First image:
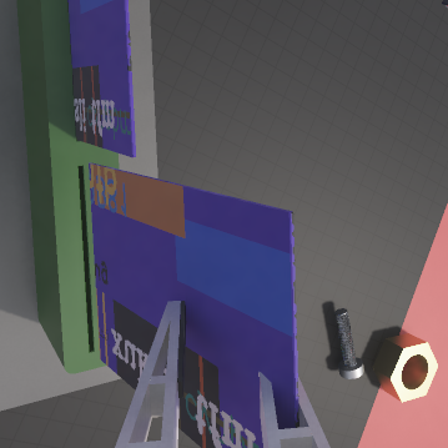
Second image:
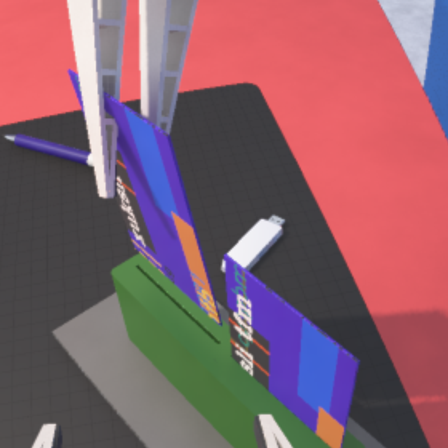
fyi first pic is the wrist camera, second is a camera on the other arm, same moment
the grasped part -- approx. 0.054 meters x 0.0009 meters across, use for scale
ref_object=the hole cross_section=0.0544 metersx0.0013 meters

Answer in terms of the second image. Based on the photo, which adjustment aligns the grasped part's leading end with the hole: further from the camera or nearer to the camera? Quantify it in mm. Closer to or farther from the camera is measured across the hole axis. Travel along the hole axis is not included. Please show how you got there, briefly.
The second image: tip at [176, 284], hole at [175, 301]
The first image: tip at [95, 262], hole at [86, 260]
Let g be the gap along the axis, d the offset away from the second image's camera, and s the offset to the right in the second image
s ≈ 1.3 mm
In the second image it looks 6.5 mm out along the axis: 0.66 g + 0.75 d = 6.5
In the first image it looks -1.3 mm across the axis (down is positive): 0.92 d + 0.38 s = -1.3
Solving: g = 12.1 mm, d = -2.0 mm
=> 2.0 mm further

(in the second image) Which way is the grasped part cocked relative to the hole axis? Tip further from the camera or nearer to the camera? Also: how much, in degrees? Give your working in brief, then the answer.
Tip at [176, 284]
50 mm back along its center line: [143, 188]
If it were straight, that would be at [159, 179]
The difference has a component of 6.1 px nearer to the camera
At about 1.9 px/mm, that's 6.1 / 1.9 = 3.2 mm
Its back end leans asin(3.2 / 50) = 4° that way, so its tip points further from the camera
=> 4° further
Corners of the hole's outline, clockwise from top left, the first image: [78, 169], [83, 169], [93, 347], [89, 348]
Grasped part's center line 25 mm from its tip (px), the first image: [135, 284]
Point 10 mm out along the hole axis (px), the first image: [94, 268]
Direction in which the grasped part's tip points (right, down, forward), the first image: [-0.62, -0.06, 0.78]
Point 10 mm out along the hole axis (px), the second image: [172, 284]
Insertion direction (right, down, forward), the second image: [0.05, 0.70, 0.71]
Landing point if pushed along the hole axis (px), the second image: [179, 305]
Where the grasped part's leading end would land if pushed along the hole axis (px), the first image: [85, 252]
